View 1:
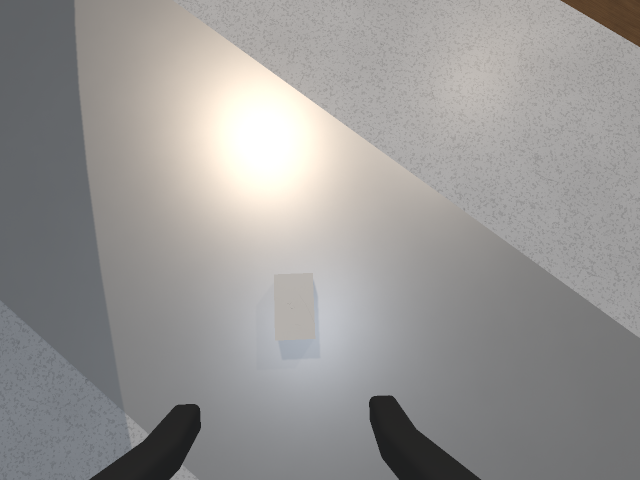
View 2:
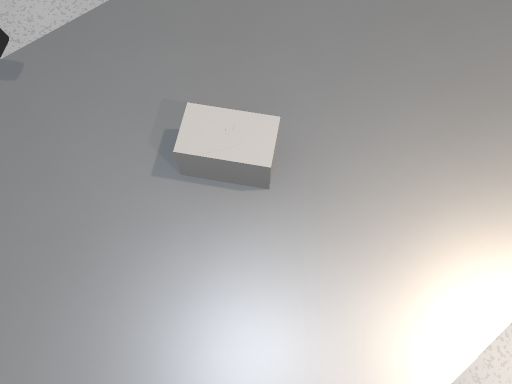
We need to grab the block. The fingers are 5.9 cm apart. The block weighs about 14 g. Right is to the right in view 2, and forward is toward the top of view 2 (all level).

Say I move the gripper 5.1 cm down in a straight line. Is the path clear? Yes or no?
Yes
